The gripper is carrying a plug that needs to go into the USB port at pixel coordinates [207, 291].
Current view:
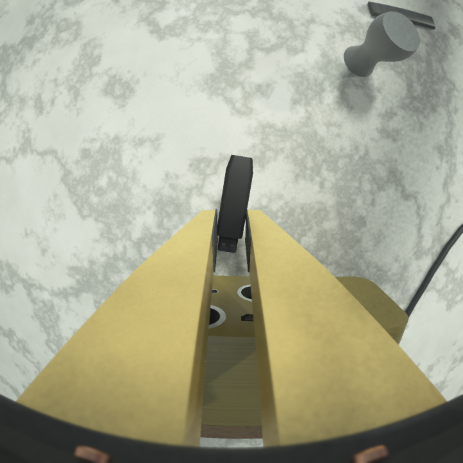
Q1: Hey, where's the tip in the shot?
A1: (226, 251)
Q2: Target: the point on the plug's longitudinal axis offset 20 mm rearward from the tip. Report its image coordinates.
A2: (233, 205)
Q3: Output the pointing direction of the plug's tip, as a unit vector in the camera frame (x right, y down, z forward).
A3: [-0.15, 0.96, 0.25]
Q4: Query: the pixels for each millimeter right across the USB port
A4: 2.2
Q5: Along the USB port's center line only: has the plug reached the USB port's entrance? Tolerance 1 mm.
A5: No
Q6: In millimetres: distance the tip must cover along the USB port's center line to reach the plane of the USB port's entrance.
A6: 18.0 mm
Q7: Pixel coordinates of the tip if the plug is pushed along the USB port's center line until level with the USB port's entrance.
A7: (225, 288)
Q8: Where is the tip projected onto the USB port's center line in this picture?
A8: (208, 253)
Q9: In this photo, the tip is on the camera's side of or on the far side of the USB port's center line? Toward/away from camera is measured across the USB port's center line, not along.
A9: Far side
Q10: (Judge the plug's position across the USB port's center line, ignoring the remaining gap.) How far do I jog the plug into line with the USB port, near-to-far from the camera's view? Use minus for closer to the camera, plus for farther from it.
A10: -3.3 mm
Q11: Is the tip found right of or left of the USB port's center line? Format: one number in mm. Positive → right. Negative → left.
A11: 8.0
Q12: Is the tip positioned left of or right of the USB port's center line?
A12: Right
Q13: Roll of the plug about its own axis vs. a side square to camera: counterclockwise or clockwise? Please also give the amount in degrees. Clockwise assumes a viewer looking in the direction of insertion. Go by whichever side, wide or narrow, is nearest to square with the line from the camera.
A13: 2.2° counterclockwise
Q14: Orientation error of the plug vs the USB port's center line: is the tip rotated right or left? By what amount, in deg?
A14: 6.9° left
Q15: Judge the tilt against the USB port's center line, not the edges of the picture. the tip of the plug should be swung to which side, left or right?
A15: right
